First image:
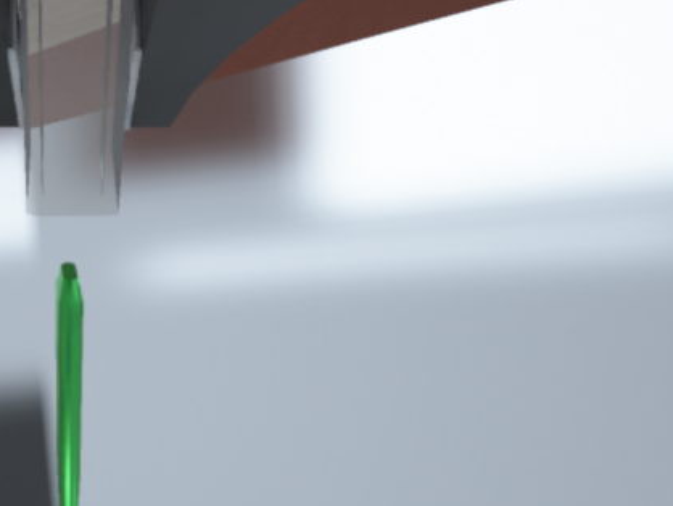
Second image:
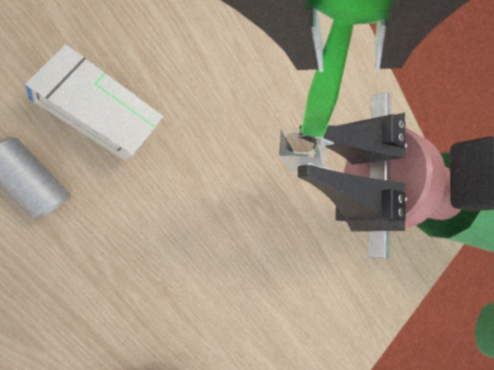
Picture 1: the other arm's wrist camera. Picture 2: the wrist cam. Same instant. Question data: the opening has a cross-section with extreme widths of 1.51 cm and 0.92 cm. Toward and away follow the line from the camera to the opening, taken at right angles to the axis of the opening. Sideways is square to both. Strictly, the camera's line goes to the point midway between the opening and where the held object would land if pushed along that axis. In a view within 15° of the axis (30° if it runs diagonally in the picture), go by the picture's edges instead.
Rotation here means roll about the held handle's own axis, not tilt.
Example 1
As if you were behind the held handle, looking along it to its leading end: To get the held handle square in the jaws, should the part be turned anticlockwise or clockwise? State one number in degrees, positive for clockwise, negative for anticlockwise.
-8

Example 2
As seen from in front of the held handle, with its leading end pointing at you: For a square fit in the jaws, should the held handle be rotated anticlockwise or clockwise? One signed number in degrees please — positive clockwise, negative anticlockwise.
8

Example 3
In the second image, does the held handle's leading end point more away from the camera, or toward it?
Away

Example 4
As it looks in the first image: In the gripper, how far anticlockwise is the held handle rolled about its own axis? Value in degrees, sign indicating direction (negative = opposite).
8
